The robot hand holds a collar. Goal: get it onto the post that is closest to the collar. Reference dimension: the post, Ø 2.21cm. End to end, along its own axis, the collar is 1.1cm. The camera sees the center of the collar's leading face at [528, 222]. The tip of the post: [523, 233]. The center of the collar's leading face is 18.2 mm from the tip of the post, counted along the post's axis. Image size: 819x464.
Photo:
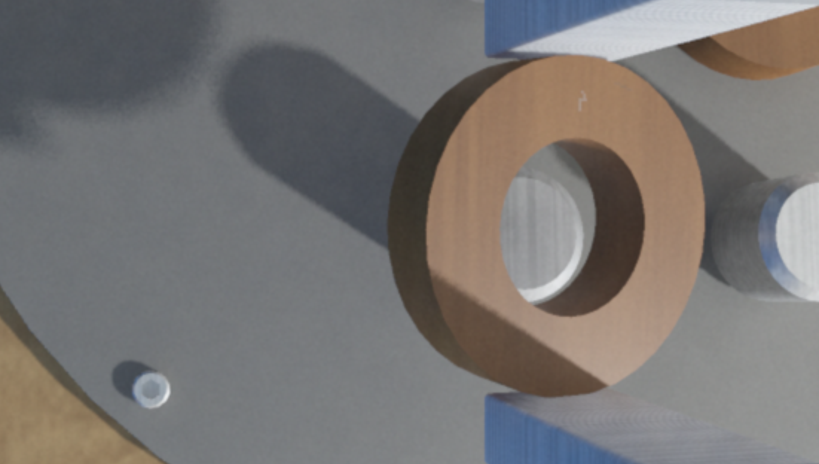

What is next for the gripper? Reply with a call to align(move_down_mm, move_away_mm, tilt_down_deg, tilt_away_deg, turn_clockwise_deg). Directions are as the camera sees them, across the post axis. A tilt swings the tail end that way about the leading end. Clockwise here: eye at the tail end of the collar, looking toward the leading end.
align(1.6, 6.0, -11, -14, 0)
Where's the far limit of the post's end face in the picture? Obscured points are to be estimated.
[575, 223]
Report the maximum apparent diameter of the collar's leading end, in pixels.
321 px
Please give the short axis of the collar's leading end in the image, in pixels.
264 px
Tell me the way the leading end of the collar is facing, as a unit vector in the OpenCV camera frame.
[-0.43, -0.05, 0.90]
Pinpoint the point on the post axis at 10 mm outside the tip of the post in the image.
[547, 229]
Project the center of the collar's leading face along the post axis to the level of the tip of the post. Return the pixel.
[486, 230]
